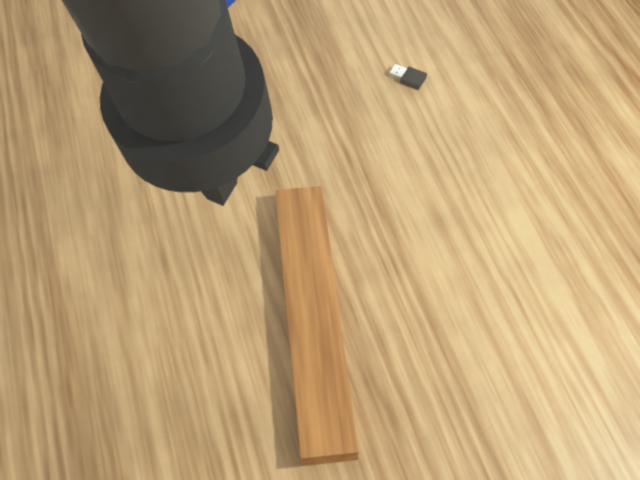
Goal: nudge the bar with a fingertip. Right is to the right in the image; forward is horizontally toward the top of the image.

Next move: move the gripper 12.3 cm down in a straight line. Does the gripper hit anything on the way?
No
